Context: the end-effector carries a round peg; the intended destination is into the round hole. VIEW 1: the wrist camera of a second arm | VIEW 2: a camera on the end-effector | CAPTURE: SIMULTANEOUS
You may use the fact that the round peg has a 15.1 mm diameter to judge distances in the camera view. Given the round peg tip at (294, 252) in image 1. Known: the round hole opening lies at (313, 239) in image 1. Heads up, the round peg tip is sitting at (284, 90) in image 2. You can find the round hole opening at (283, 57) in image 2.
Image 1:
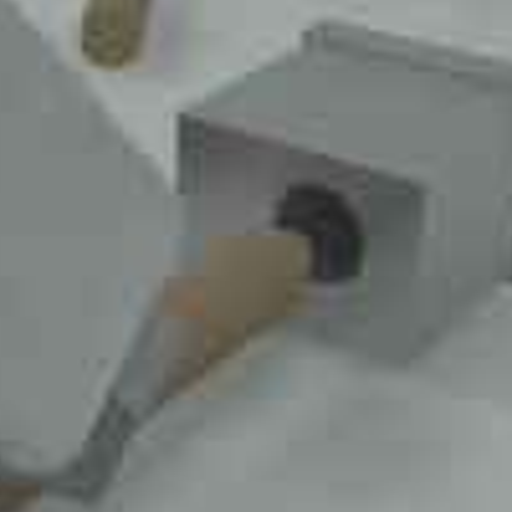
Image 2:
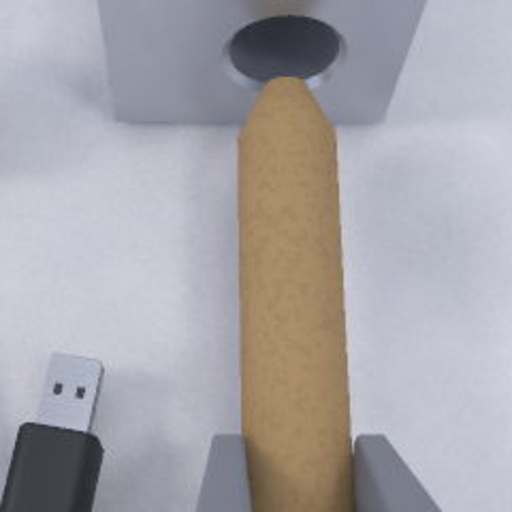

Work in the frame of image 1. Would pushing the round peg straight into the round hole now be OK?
Yes. It's lined up and straight, so guide it straight in.

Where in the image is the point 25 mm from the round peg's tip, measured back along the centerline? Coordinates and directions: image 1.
(208, 311)

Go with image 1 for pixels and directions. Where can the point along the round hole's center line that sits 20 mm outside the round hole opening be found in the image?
(247, 285)

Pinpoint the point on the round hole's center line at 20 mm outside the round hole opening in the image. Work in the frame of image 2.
(287, 169)

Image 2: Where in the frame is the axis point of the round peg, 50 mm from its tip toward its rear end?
(294, 397)

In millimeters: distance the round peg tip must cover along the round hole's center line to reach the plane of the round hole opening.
6.0 mm

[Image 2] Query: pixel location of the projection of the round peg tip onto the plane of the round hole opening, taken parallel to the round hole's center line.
(283, 57)

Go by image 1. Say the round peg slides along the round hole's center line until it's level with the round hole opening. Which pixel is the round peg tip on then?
(313, 238)

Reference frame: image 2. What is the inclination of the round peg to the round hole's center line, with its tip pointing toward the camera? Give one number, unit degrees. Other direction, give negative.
-0.3
